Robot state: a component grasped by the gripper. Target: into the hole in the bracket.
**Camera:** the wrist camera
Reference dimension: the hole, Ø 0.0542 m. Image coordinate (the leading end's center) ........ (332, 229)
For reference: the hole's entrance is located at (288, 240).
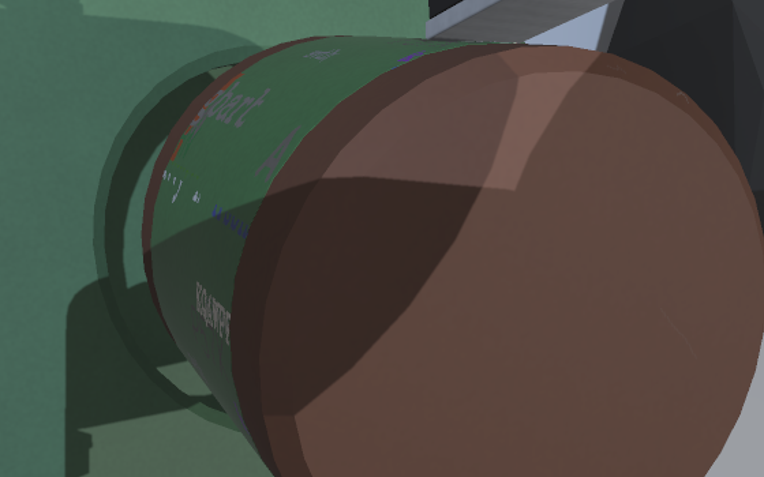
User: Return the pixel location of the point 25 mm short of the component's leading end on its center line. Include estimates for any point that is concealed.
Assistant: (405, 268)
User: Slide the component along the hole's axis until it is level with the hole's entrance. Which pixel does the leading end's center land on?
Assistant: (276, 238)
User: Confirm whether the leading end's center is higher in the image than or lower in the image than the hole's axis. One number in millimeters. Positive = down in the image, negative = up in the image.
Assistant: -0.4
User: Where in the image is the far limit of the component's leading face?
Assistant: (487, 212)
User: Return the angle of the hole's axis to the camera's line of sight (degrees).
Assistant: 28
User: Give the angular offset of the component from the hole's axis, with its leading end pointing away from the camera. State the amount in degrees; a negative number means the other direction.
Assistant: 13
